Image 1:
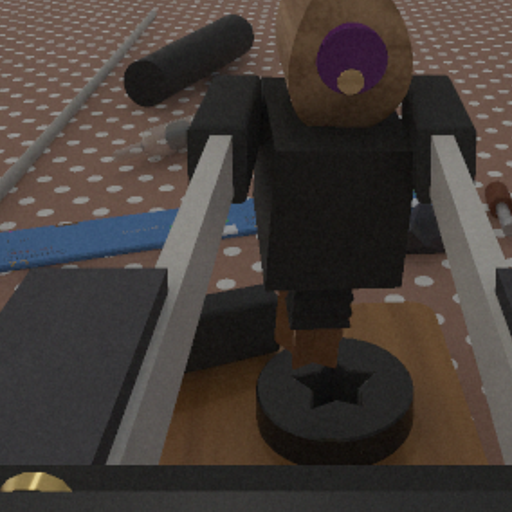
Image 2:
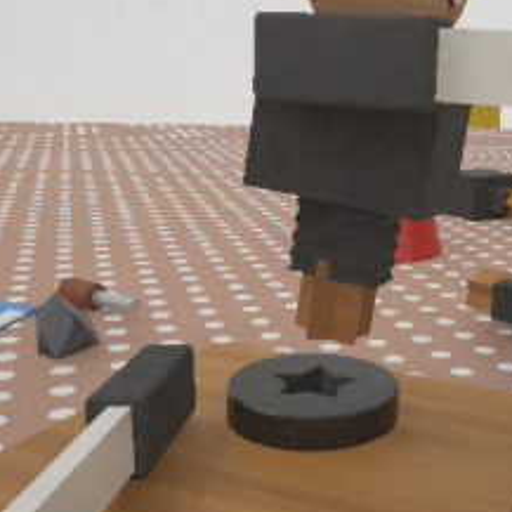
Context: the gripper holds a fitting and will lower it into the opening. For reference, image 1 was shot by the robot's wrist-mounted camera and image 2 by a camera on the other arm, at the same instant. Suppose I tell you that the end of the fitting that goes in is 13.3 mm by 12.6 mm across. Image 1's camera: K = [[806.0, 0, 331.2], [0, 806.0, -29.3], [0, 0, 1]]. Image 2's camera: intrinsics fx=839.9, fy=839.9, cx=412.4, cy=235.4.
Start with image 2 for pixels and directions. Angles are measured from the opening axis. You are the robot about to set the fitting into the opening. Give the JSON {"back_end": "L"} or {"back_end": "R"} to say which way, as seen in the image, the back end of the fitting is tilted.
{"back_end": "R"}
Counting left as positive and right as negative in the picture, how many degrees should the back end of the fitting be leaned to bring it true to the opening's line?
7°
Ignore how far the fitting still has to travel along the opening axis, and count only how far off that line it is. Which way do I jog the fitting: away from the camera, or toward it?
away
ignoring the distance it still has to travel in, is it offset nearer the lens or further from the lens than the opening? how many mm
nearer the lens, 7.2 mm
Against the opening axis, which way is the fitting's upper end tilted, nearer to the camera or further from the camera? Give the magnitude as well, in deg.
2 degrees further
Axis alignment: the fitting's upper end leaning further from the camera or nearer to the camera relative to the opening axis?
Further
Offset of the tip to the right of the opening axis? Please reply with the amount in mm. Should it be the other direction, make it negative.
2.9
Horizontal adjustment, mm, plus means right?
-2.9 mm
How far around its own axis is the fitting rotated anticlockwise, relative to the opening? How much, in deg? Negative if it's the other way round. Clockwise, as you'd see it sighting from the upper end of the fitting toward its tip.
5
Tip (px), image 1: [310, 348]
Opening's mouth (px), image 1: [334, 383]
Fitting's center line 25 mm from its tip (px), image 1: [321, 232]
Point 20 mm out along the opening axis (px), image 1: [334, 290]
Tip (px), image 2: [331, 333]
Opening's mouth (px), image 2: [314, 381]
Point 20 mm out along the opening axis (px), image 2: [316, 275]
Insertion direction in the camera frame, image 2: [-0.04, 0.98, 0.20]
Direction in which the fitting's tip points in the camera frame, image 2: [-0.17, 0.97, 0.16]
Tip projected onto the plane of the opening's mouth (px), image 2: [329, 396]
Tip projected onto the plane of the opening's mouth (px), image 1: [310, 403]
